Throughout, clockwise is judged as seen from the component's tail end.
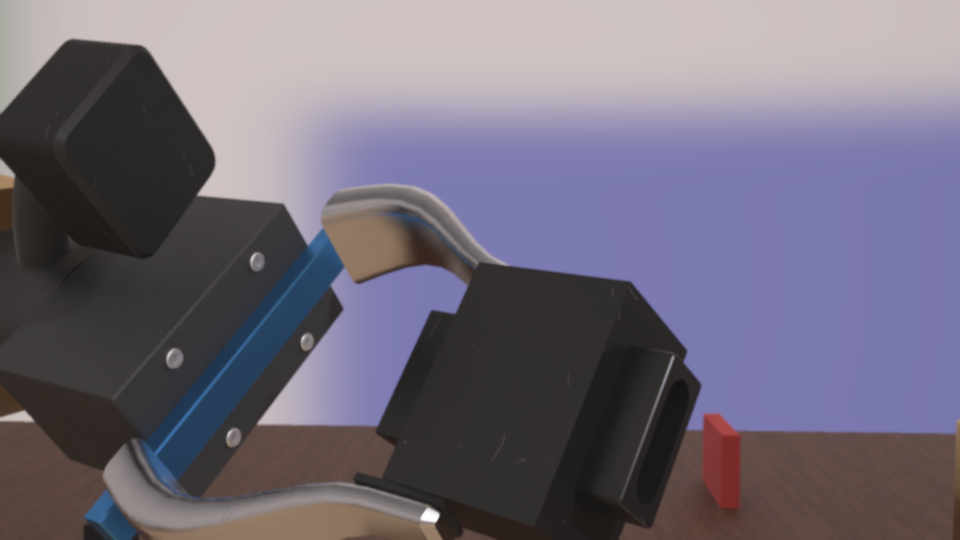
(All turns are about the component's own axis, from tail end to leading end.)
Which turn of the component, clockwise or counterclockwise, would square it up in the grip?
counterclockwise
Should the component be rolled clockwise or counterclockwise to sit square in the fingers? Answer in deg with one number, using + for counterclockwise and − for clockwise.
16.8
